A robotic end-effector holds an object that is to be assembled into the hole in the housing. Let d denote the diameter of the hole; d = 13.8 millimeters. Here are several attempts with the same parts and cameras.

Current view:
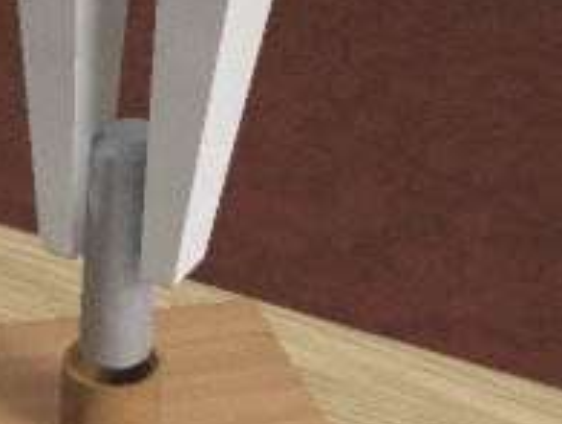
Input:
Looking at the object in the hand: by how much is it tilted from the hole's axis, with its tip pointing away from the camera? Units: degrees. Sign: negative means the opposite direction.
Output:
0

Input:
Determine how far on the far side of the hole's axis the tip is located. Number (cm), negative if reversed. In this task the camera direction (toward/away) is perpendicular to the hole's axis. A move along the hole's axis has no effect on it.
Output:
0.00

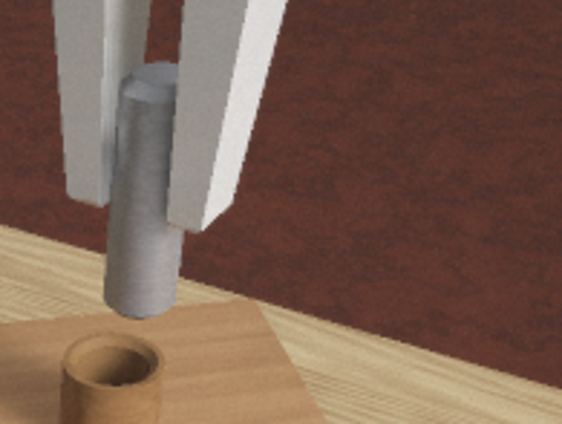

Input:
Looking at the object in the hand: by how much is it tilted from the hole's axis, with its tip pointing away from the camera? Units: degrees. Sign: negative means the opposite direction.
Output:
0

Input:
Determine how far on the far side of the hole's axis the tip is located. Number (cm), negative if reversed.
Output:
0.70

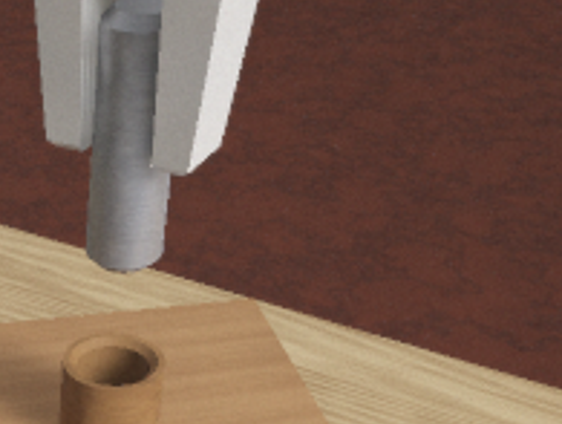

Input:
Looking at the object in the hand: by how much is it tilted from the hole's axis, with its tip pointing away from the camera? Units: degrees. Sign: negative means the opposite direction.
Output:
0

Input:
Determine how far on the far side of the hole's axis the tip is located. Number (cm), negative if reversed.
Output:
0.00

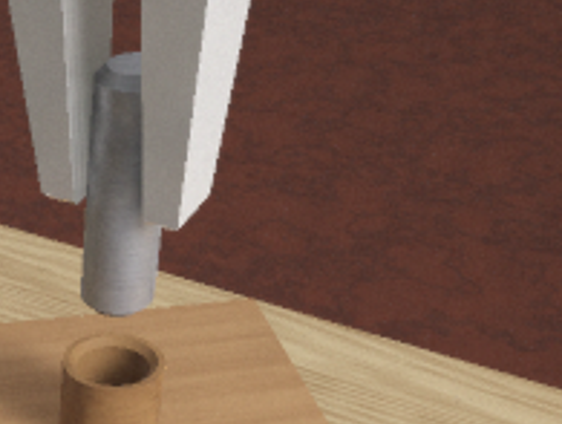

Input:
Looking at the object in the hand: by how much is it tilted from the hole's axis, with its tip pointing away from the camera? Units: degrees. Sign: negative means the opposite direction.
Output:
0

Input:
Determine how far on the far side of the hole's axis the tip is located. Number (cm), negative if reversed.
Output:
0.17

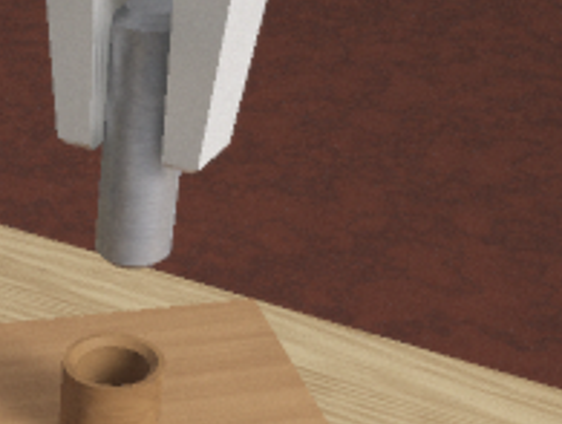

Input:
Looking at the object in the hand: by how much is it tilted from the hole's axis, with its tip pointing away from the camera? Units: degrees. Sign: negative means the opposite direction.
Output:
0

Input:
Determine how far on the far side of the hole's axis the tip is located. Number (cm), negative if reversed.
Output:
0.39

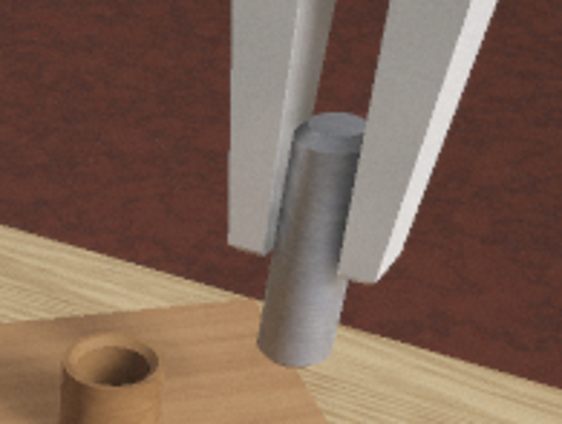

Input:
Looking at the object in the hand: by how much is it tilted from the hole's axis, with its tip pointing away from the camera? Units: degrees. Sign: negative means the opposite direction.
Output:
0

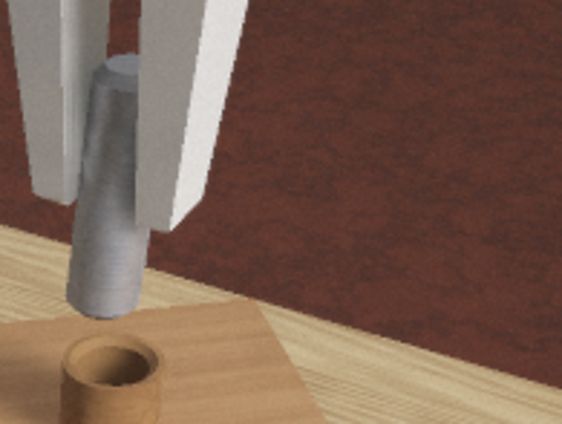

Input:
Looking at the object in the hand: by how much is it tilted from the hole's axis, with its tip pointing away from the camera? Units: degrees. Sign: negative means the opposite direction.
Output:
-2

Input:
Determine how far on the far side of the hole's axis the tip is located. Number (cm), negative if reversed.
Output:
0.03

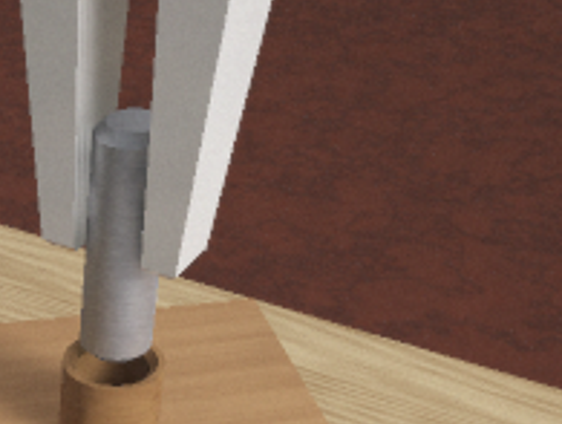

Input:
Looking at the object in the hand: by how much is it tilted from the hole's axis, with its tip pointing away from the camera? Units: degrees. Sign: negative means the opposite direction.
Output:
0

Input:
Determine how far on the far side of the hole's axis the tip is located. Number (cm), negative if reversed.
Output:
0.00
